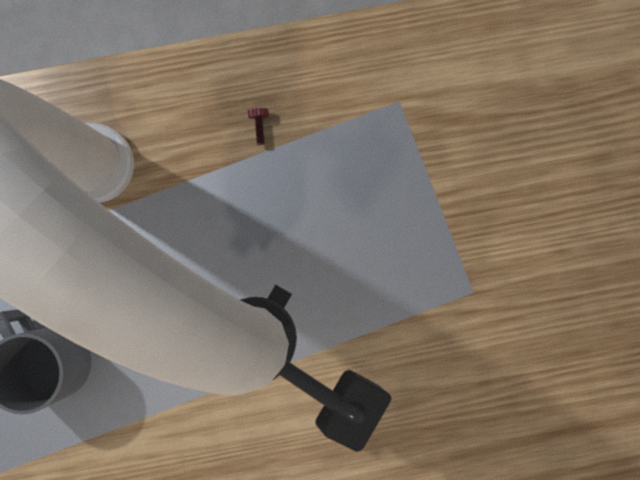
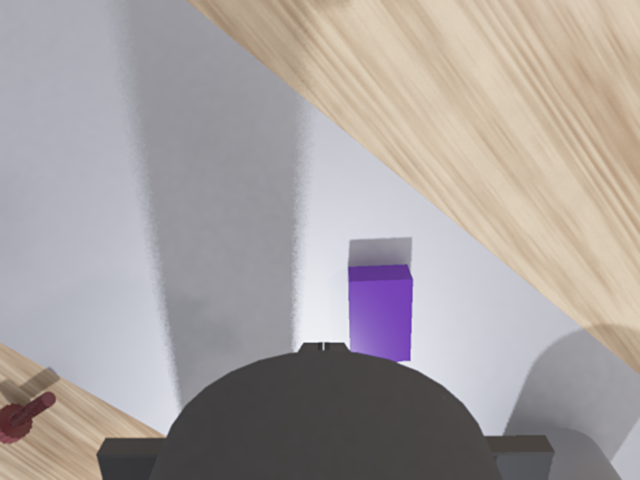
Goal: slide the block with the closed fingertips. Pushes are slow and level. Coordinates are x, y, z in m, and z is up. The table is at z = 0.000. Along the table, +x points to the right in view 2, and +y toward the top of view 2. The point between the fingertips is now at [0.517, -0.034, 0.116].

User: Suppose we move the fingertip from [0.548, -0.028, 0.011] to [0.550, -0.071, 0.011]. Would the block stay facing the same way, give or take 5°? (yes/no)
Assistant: yes
